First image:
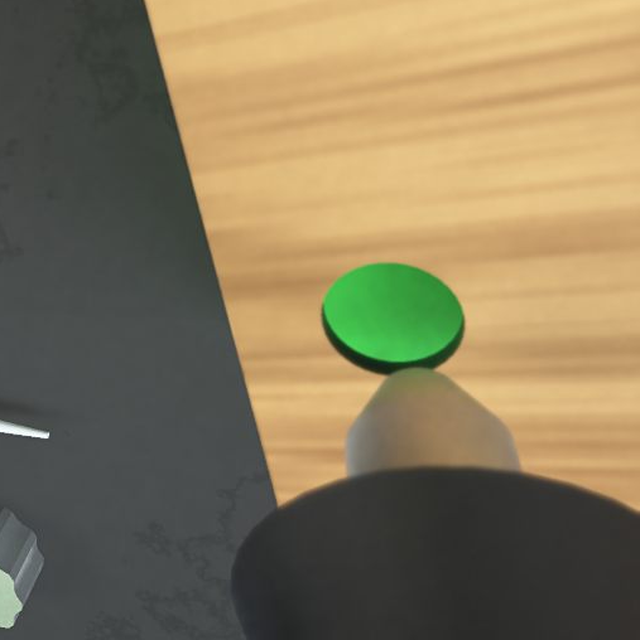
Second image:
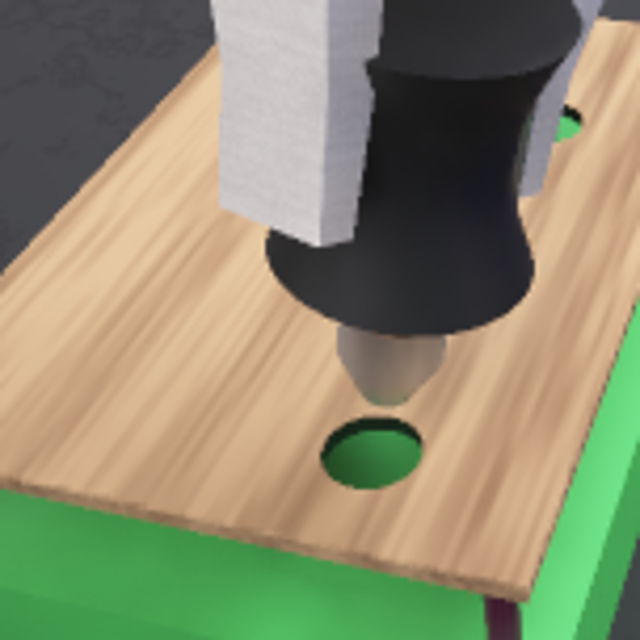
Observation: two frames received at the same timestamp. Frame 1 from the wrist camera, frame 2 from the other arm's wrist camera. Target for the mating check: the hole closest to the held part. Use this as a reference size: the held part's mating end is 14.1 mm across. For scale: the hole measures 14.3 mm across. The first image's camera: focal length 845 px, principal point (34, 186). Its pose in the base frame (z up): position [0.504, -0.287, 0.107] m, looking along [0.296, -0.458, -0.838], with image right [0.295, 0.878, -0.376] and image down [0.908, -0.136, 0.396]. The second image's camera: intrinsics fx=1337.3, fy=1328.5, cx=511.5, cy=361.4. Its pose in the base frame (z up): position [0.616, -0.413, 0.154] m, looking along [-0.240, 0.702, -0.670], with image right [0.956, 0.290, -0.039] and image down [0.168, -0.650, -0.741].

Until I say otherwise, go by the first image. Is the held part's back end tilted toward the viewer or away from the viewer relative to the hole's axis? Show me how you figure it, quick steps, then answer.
If it were straight, the held part would be seen about 36° from end-on
It's seen about 45° from end-on
Its back end leans 45 - 36 = 9° away from the viewer, so its tip points toward the viewer
So: away
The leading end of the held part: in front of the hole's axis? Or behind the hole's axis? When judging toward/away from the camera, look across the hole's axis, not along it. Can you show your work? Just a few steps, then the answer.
The first image: tip at (417, 395), hole at (390, 321)
The second image: tip at (386, 389), hole at (372, 451)
Let g be the gap along the axis, d the offset away from the first image's camera, and s the offset to the right in the first image
s ≈ 2.7 mm
In the first image it looks 6.9 mm out along the axis: 0.53 g + 0.85 d - 0.02 s = 6.9
In the second image it looks 7.9 mm out along the axis: 0.7 g - 0.43 d + 0.57 s = 7.9
Solving: g = 10.2 mm, d = 1.8 mm
So: behind
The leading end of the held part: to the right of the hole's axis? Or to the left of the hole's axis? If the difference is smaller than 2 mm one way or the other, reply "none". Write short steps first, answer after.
Tip at (417, 395), hole at (390, 321)
Gap along the axis ≈ 10.3 mm
Pushed straight in, it lands at (417, 337)
Its miss has a component of 27.1 px to the right
Scale that way ≈ 10.18 px/mm
Offset = 27.1 / 10.18 = 2.7 mm
So: right
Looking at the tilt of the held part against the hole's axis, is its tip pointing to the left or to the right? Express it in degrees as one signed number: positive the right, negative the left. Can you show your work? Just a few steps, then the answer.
Tip at (417, 395)
20 mm back along its center line: (450, 582)
If it were straight, that would be at (419, 551)
The difference has a component of 33.2 px to the right
At about 14.5 px/mm, that's 33.2 / 14.5 = 2.3 mm
Its back end leans asin(2.3 / 20) = 7° that way, so its tip points to the left
So: -7
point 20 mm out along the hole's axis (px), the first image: (385, 441)
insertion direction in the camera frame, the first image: [0.38, -0.40, 0.84]
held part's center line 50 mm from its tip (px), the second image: (424, 53)
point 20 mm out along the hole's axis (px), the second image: (355, 343)
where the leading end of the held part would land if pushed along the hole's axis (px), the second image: (393, 442)
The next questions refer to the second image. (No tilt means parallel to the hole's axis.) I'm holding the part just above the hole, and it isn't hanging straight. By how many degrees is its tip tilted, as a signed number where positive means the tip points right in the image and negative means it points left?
-11°
